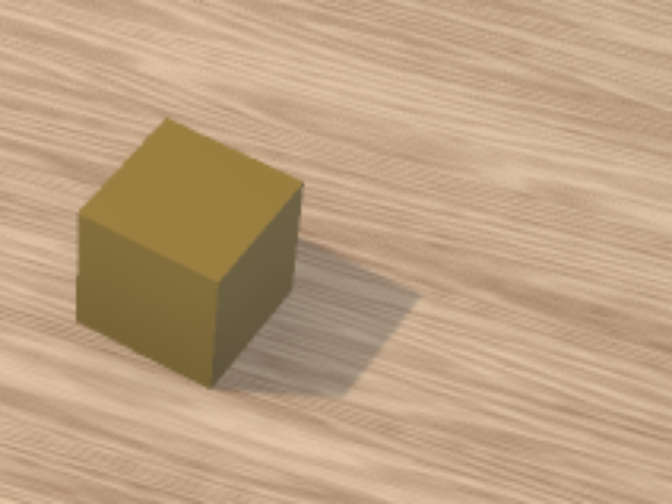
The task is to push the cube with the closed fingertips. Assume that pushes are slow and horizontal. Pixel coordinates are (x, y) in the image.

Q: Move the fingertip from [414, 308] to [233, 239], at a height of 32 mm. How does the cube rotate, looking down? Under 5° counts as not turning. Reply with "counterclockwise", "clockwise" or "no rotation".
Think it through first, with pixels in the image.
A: In the image, it goes mostly left.
The center of mass is at [188, 253]. Projected to the push's height, it's at [189, 224].
The push's line passes through the center of mass.
Pushing left, through the center of mass, slides it with almost no turn.
Answer: no rotation
